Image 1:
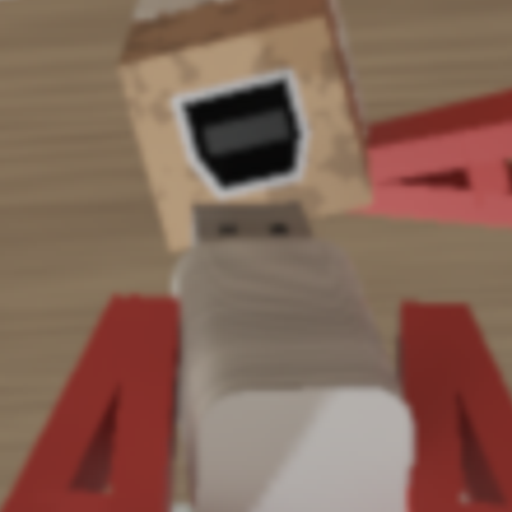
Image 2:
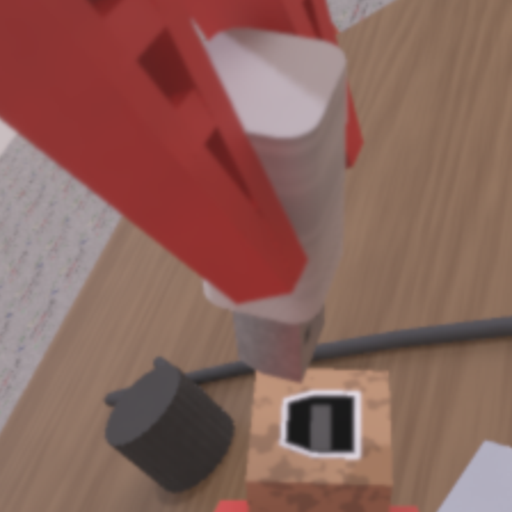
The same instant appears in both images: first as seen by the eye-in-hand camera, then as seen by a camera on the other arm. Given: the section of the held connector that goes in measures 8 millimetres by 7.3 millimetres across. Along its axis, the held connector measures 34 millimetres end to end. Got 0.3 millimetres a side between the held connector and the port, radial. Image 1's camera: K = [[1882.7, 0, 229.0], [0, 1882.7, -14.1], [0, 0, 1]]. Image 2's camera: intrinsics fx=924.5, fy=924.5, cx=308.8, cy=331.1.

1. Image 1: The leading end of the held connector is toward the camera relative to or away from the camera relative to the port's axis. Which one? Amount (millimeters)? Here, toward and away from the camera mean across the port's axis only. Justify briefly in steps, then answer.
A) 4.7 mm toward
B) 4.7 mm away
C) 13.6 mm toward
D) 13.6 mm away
Image 1: tip at (244, 248), port at (246, 136)
Image 2: tip at (280, 346), port at (320, 423)
Let g be the gap along the axis, d the offset away from image 1's camera, and s the offset to the right in image 1
s ≈ 0.6 mm
In image 1 it looks 8.1 mm out along the axis: 0.33 g + 0.94 d - 0.01 s = 8.1
In image 2 it looks 7.8 mm out along the axis: 0.63 g + 0.26 d - 0.73 s = 7.8
Solving: g = 11.1 mm, d = 4.7 mm
Answer: B
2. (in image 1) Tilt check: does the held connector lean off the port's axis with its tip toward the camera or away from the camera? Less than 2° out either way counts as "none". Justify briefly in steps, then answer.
Tip at (244, 248)
30 mm back along its center line: (294, 446)
If it were straight, that would be at (228, 453)
The difference has a component of 10.2 px toward the camera
At about 15.82 px/mm, that's 10.2 / 15.82 = 0.6 mm
Its back end leans asin(0.6 / 30) = 1° that way, so its tip points away from the camera
Answer: none
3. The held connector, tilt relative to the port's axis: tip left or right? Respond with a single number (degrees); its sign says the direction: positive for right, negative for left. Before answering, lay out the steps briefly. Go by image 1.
Tip at (244, 248)
30 mm back along its center line: (294, 446)
If it were straight, that would be at (228, 453)
The difference has a component of 66.0 px right
At about 17.52 px/mm, that's 66.0 / 17.52 = 3.8 mm
Its back end leans asin(3.8 / 30) = 7° that way, so its tip points left
Answer: -7
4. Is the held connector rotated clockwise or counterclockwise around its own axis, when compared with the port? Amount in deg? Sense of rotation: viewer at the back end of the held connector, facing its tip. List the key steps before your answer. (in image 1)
Across its tip, its midline runs from (189, 249) to (299, 247)
Matched to the port, that would run from (191, 263) to (298, 233)
So it's rolled about 15° clockwise
Answer: 15° clockwise
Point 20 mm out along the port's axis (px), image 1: (236, 234)
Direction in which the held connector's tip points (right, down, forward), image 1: [-0.09, -0.24, 0.97]
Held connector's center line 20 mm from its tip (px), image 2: (270, 212)
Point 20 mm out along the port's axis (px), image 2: (324, 294)
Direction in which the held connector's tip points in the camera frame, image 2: [0.02, 0.61, 0.79]
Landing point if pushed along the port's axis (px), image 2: (281, 415)
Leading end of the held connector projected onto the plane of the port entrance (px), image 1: (249, 191)
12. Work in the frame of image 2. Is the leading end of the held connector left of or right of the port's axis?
Left
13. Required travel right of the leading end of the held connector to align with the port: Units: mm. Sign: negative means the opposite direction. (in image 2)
4.5
